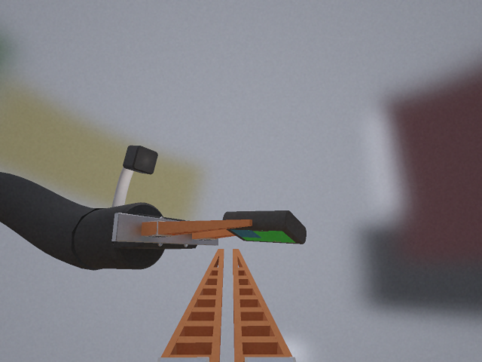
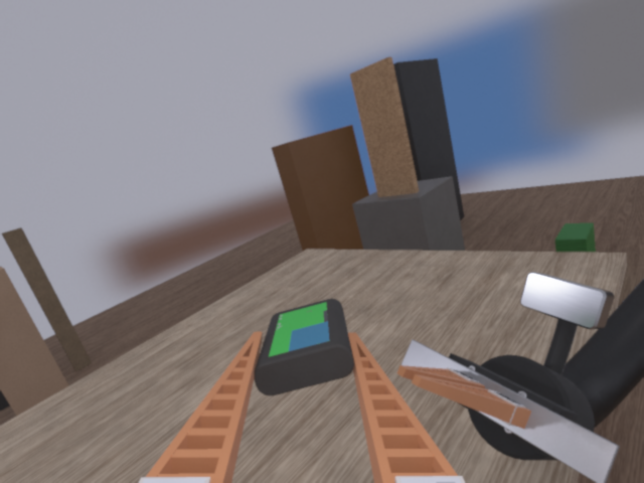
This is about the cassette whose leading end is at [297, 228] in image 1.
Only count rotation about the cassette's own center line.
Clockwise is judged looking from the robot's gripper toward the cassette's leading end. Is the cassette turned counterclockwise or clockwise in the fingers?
Counterclockwise
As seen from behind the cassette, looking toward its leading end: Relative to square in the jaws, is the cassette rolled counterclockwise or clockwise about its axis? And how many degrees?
Counterclockwise, 17 deg
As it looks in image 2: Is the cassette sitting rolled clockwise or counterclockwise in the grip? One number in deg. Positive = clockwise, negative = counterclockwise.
-17
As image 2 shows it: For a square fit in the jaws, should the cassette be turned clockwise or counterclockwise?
Clockwise
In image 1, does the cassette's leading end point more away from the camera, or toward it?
Toward
